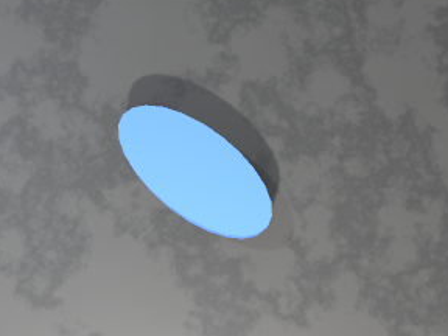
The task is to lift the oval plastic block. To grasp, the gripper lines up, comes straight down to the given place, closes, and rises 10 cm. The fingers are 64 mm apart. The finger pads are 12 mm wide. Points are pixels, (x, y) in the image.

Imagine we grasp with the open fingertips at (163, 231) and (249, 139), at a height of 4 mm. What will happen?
It's held firmly, and lifts cleanly.
